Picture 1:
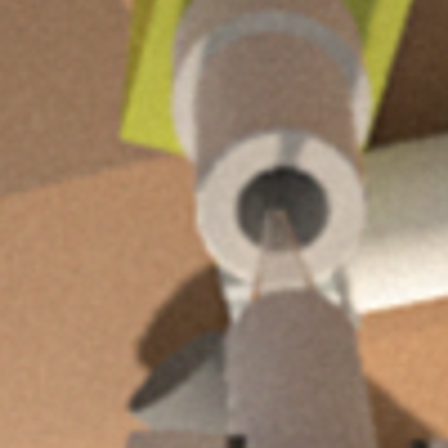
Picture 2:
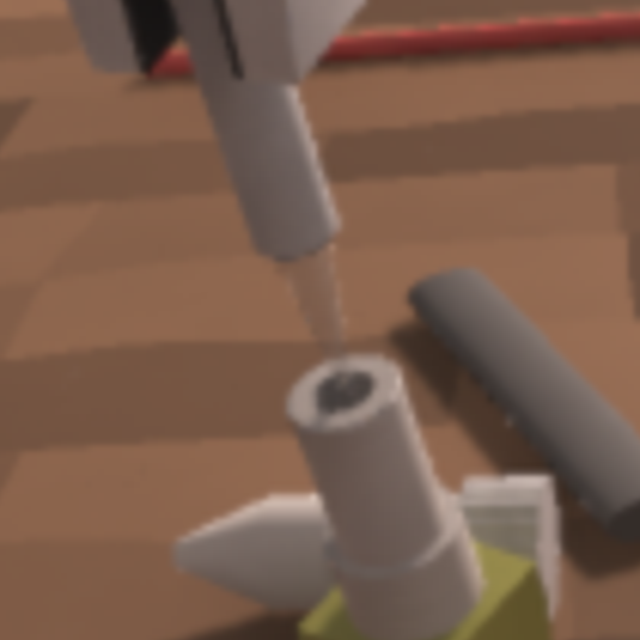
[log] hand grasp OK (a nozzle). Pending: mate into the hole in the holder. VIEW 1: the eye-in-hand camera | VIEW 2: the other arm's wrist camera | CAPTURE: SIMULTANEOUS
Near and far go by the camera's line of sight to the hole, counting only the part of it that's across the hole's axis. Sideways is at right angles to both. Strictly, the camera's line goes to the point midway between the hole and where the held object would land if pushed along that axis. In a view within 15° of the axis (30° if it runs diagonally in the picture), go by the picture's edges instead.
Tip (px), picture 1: x=275, y=215
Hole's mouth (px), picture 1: x=282, y=210
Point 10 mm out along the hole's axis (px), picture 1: x=287, y=258
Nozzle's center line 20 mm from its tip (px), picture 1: x=288, y=322
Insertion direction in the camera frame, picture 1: [-0.06, -0.55, 0.83]
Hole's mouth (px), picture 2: x=342, y=391
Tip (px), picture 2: x=348, y=388
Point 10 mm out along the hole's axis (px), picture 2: x=321, y=331
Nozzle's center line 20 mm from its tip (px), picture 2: x=305, y=263
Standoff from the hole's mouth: 0.2 mm
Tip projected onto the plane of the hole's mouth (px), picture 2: x=348, y=389
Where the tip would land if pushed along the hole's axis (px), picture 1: x=274, y=214
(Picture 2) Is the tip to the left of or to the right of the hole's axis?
Right
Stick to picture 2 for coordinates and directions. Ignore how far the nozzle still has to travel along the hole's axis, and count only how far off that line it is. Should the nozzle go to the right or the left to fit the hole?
It should go to the left.
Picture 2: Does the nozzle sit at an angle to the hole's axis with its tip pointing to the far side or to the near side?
Near side
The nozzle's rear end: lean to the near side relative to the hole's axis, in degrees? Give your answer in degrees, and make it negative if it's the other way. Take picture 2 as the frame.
-1.9
